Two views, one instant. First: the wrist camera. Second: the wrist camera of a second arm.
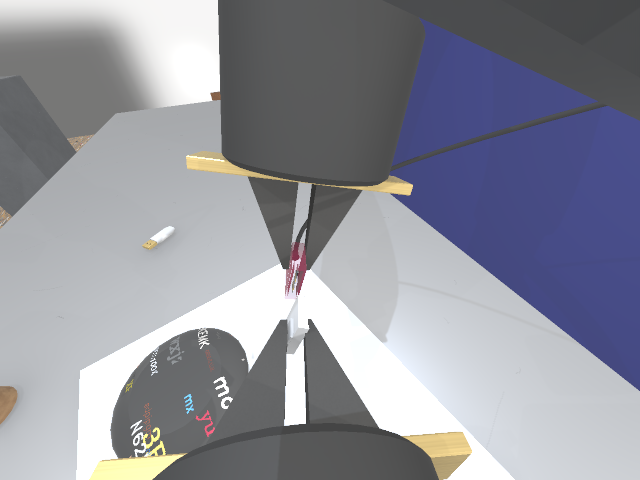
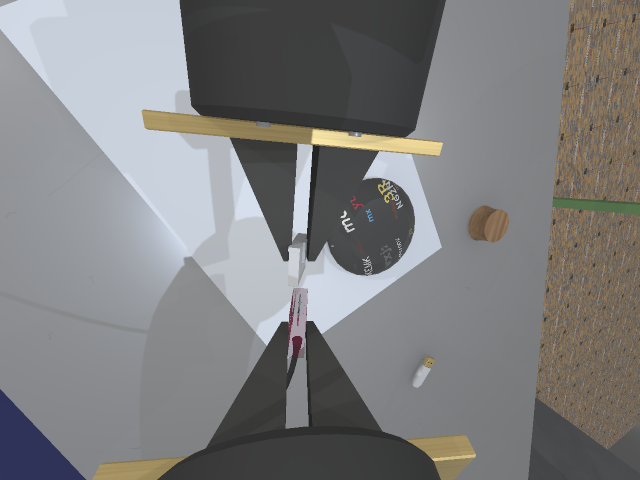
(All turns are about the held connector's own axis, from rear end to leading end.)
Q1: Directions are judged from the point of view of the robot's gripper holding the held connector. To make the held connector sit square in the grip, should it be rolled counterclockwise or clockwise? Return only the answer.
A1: Counterclockwise
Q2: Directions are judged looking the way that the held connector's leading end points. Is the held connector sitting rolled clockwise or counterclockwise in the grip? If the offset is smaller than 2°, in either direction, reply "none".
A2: Clockwise
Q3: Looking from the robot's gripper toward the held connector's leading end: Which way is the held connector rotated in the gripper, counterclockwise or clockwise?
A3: Clockwise
